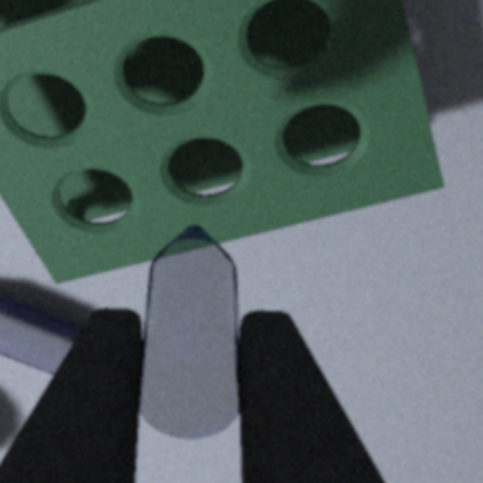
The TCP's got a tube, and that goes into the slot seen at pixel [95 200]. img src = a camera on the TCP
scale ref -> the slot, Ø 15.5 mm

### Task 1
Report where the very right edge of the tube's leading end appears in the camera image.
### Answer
(204, 234)

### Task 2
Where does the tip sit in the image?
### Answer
(194, 233)

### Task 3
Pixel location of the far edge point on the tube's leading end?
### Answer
(193, 241)

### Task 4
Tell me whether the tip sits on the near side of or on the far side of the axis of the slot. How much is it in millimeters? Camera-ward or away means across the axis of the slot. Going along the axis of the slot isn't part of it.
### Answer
18.3 mm to the near side

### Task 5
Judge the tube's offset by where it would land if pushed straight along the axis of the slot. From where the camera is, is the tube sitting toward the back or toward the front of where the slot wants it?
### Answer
front

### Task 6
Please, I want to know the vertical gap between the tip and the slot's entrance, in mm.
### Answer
28.0

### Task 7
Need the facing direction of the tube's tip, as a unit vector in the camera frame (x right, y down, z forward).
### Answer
[0.04, -0.55, 0.84]

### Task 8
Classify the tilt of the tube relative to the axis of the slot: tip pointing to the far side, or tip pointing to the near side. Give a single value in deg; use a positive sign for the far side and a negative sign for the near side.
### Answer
+10

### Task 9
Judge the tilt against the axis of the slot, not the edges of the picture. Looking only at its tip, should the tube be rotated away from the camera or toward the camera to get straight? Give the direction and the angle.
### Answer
Toward the camera, 10°

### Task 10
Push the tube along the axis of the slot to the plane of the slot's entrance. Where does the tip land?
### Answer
(195, 138)

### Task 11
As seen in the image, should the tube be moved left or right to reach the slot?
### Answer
Left

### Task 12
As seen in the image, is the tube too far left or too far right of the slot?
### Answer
Too far right

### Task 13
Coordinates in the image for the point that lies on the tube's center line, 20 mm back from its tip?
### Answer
(192, 300)

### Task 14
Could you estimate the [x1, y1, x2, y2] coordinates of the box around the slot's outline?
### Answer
[58, 171, 132, 228]

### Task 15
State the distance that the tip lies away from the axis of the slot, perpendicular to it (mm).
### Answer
26.6

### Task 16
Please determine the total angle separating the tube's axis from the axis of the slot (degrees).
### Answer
10
